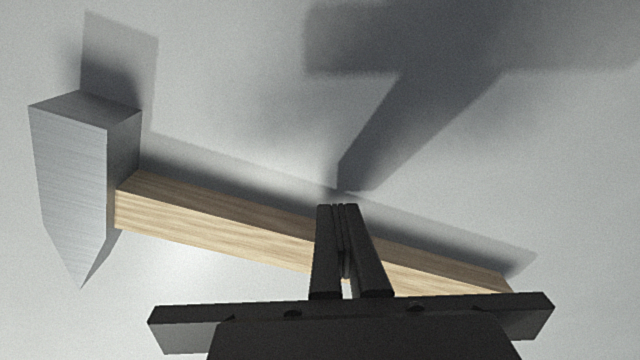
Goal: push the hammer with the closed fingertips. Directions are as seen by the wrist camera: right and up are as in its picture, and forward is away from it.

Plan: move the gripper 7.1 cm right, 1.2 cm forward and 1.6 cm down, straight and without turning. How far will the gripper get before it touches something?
All the way

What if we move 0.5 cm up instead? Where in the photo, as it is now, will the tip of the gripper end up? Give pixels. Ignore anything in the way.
(337, 206)

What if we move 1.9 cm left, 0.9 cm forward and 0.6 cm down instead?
(297, 227)

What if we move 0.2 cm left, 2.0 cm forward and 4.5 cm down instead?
(331, 297)
